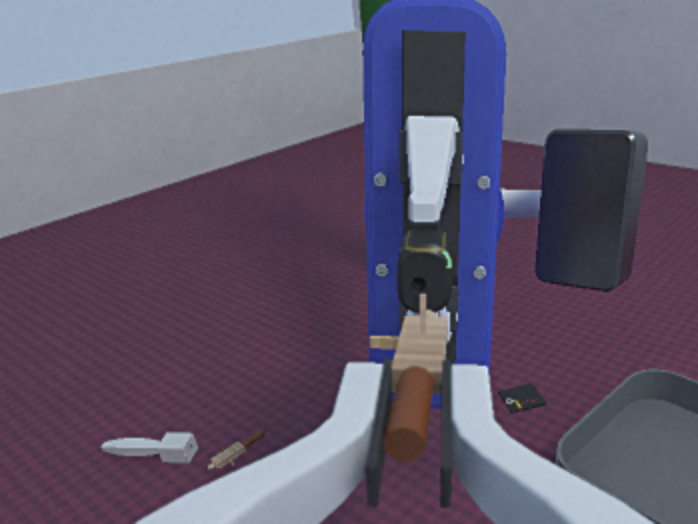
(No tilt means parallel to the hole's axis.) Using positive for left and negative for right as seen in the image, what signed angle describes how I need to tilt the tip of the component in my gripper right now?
2°

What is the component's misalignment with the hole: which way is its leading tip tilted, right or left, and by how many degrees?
Right, 2 degrees

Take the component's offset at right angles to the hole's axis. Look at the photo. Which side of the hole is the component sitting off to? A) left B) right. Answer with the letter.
B

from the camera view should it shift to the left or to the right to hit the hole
to the left

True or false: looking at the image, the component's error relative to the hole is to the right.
True

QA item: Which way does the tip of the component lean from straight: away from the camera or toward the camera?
The tip leans 2° away from the camera.
